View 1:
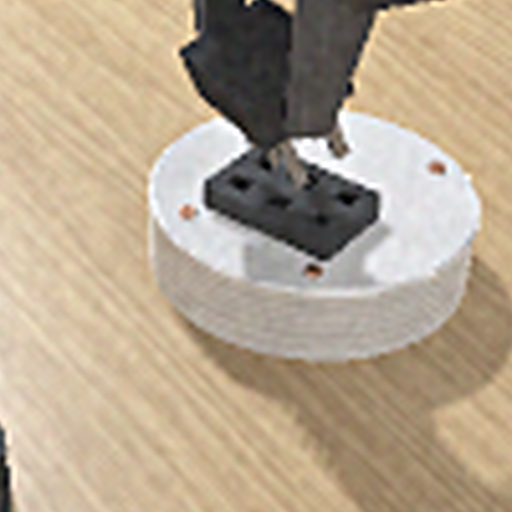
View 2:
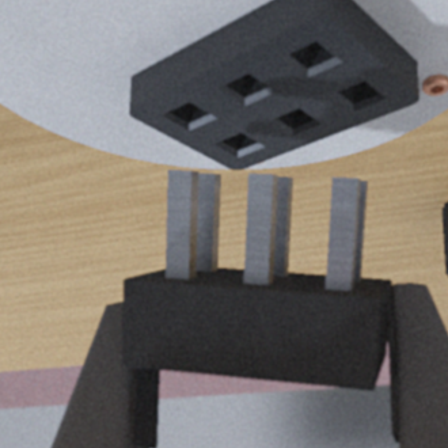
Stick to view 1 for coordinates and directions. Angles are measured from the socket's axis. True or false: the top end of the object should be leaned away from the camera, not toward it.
True

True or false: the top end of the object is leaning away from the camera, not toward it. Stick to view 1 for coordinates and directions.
False

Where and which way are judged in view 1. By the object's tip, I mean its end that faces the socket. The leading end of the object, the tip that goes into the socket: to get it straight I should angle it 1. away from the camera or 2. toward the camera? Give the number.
2

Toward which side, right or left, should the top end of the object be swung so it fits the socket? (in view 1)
right

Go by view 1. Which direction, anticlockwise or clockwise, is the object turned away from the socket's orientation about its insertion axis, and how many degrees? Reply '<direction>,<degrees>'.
clockwise,27

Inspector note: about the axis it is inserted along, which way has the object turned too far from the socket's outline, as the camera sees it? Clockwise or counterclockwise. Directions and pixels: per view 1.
clockwise
